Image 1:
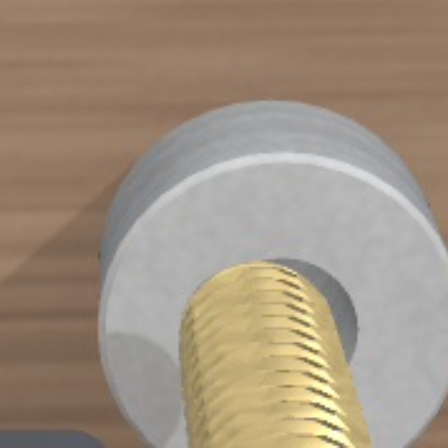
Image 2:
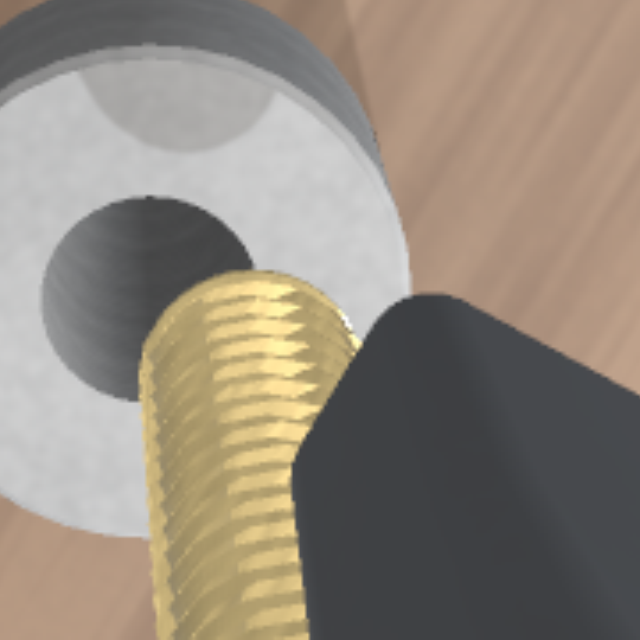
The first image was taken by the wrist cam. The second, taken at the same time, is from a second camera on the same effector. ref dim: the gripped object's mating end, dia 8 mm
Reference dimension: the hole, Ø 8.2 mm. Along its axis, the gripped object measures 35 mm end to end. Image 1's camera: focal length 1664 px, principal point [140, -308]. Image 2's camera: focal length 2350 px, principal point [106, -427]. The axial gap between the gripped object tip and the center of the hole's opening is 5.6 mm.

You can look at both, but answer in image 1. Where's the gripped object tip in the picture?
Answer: [255, 333]
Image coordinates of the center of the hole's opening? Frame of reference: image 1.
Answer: [281, 331]
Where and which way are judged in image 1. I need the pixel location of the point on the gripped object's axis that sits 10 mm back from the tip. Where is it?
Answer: [277, 441]
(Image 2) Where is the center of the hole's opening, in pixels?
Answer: [150, 300]
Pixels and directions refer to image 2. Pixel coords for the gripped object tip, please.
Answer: [251, 368]
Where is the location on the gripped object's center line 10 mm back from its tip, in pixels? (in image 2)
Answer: [278, 534]
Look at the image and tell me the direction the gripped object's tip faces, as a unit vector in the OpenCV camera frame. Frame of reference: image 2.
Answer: [-0.02, -0.18, 0.98]
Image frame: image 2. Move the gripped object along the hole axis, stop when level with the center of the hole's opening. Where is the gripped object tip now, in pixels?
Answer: [241, 296]
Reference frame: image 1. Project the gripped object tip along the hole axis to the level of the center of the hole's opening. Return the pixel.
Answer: [247, 280]
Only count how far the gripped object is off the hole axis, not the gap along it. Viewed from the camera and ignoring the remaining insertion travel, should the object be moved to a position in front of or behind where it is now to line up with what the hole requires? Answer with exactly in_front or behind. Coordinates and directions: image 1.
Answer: behind
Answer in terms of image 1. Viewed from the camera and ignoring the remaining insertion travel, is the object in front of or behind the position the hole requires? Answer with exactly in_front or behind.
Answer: in_front
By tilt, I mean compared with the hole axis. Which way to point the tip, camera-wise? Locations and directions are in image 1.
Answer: Toward the camera.
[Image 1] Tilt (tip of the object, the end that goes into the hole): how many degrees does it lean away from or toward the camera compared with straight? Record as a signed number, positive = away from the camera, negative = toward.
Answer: 2°
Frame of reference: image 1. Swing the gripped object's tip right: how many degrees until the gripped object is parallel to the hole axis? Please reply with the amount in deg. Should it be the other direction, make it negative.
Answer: 1
